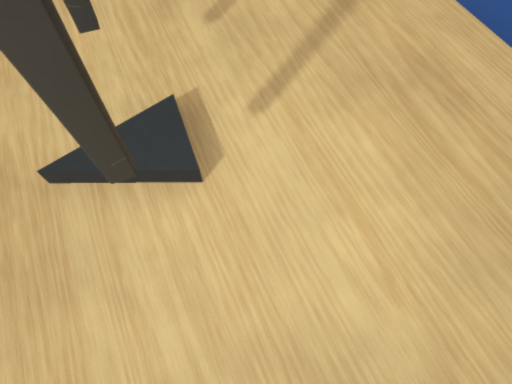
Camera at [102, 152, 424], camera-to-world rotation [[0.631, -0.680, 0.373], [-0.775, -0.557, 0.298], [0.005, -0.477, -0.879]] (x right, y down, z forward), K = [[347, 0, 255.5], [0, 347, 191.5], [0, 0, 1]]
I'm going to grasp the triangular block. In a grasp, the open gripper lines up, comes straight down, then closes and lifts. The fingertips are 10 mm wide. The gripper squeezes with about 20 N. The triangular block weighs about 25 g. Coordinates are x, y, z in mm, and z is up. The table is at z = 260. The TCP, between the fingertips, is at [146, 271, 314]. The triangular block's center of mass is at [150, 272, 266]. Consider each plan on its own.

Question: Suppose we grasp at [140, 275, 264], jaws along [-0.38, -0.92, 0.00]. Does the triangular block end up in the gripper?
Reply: Yes

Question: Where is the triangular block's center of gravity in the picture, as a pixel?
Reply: [141, 149]

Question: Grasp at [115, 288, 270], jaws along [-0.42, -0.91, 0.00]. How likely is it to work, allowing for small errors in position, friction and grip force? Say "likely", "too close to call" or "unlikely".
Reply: too close to call

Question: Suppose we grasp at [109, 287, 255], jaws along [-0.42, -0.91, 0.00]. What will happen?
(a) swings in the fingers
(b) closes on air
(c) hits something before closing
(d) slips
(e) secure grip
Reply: c

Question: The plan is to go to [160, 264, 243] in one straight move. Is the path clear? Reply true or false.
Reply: false
